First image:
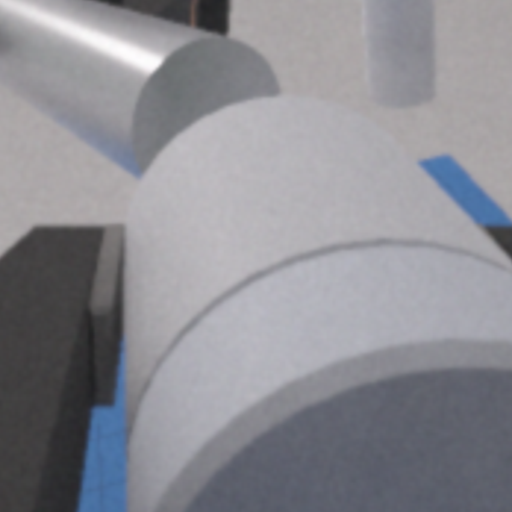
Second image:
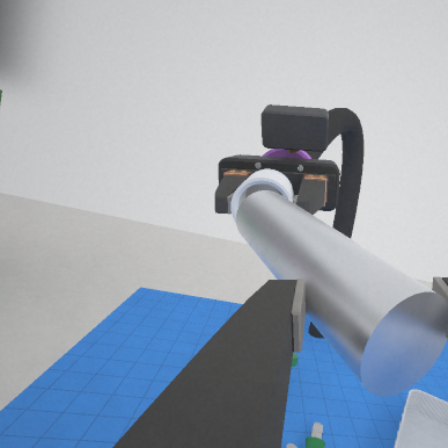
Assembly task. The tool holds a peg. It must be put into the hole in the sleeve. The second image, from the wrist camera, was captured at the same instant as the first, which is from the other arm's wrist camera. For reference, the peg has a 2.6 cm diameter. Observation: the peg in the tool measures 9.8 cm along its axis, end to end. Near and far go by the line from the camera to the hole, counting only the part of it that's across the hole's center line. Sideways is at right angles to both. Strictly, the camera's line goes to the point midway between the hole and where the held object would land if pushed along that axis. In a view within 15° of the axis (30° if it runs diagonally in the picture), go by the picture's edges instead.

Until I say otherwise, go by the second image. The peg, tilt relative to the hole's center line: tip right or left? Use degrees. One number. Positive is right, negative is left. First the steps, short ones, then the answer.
Tip at [264, 217]
50 mm back along its center line: [312, 260]
If it were straight, that would be at [250, 256]
The difference has a component of 61.0 px right
At about 3.09 px/mm, that's 61.0 / 3.09 = 19.7 mm
Its rear end leans asin(19.7 / 50) = 23° that way, so its tip points left
Answer: -23
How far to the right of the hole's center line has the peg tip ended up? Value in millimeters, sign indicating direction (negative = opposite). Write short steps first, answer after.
Tip at [264, 217], hole at [262, 208]
Gap along the axis ≈ 33.9 mm
Pushed straight in, it lands at [269, 203]
Its miss has a component of 7.5 px right
Scale that way ≈ 1.81 px/mm
Offset = 7.5 / 1.81 = 4.1 mm
Answer: +4.1
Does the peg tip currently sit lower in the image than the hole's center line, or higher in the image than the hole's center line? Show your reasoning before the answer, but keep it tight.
Tip at [264, 217], hole at [262, 208]
Gap along the axis ≈ 33.9 mm
Pushed straight in, it lands at [269, 203]
Its miss has a component of 5.0 px toward the top of the picture
Scale that way ≈ 1.74 px/mm
Offset = 5.0 / 1.74 = 2.9 mm
Answer: Higher
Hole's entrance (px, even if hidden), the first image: [278, 243]
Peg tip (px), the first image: [210, 123]
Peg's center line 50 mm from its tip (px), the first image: [88, 66]
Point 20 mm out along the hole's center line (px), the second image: [258, 216]
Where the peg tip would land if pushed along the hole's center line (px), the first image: [243, 219]
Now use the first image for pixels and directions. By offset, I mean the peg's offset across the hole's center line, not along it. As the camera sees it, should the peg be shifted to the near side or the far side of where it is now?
the far side
